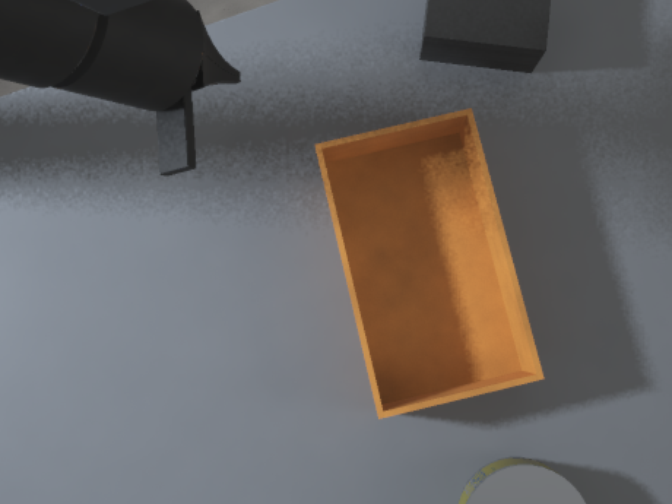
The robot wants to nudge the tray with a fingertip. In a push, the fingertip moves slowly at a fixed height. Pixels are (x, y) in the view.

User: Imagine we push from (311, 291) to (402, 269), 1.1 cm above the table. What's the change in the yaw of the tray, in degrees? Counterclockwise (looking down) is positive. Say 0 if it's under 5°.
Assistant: 0
